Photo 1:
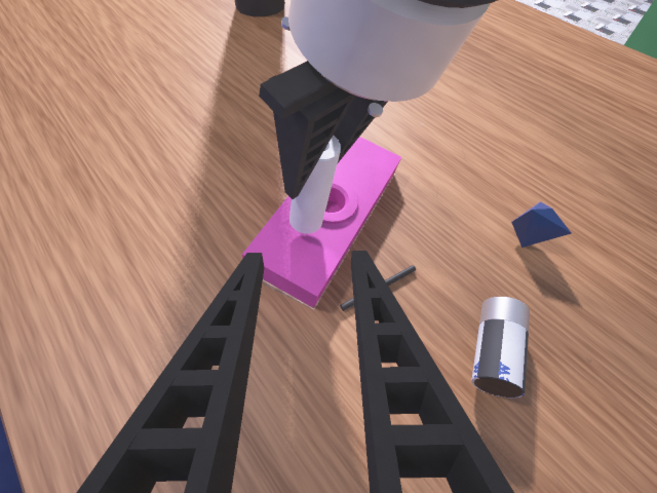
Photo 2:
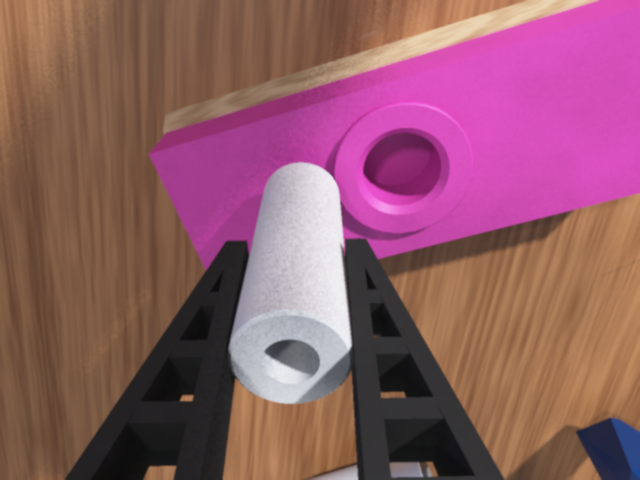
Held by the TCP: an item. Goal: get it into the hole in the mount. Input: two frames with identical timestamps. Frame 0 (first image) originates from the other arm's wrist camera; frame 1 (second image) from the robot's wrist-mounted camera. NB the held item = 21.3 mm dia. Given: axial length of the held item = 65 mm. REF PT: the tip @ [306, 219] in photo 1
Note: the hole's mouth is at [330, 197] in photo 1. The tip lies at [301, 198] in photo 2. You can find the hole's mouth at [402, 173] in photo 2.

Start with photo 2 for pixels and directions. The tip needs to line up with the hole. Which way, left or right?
Right
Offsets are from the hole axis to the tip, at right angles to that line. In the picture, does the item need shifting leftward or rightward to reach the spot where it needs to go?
It needs shifting rightward.
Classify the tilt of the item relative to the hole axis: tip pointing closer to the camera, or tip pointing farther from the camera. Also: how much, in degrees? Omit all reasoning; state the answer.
0°
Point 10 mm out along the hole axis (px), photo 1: [332, 188]
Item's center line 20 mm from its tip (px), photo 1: [309, 200]
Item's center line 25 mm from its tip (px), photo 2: [298, 243]
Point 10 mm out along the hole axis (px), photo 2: [408, 187]
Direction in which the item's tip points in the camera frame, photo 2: [0.00, -0.50, 0.87]
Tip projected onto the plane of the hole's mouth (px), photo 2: [302, 189]
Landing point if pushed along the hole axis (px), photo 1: [305, 224]
